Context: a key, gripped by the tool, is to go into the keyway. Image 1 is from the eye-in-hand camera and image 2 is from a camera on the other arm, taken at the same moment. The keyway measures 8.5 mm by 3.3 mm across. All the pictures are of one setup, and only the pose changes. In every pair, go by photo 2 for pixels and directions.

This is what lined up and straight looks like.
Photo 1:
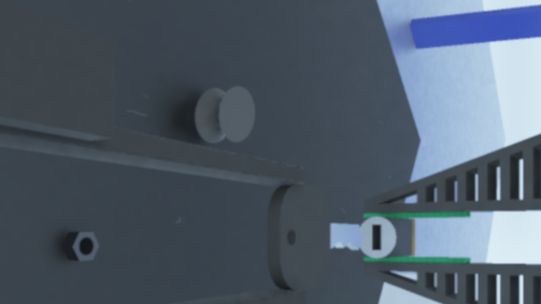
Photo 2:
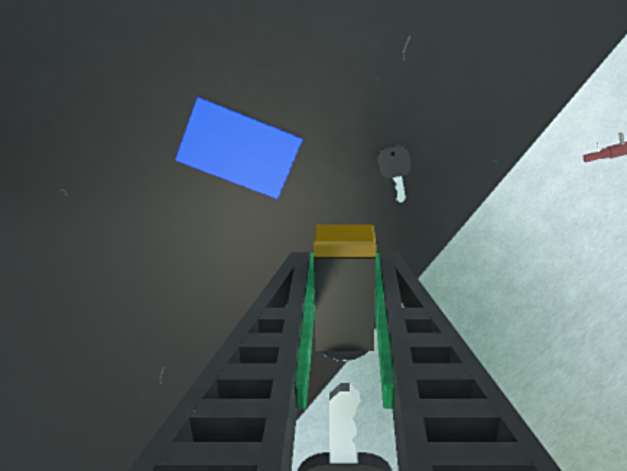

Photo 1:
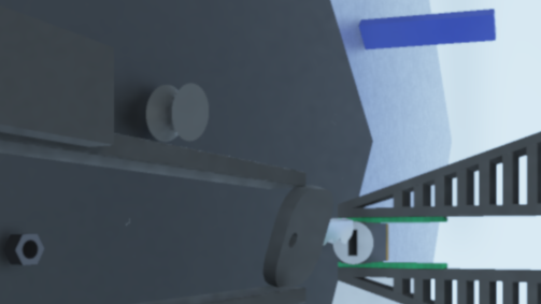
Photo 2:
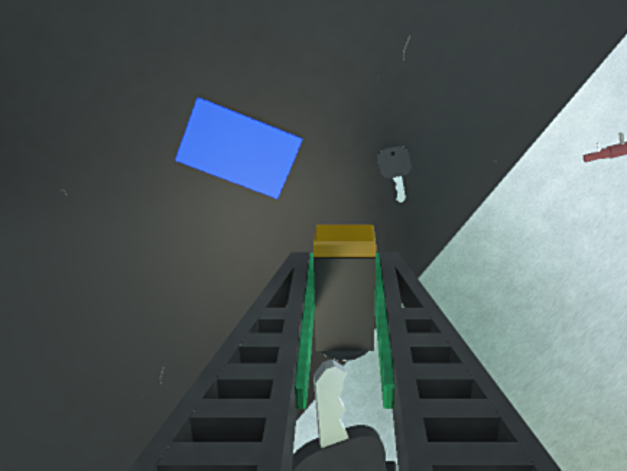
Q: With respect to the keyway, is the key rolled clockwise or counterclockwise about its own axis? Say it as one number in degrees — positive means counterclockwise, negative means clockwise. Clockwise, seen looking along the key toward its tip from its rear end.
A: -19
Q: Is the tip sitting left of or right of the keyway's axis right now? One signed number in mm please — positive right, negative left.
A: -3.7
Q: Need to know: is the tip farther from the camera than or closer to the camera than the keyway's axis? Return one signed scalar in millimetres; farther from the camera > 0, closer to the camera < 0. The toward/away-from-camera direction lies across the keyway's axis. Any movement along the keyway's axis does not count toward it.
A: -0.9
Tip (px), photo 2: (329,364)
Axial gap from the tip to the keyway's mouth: 6.6 mm
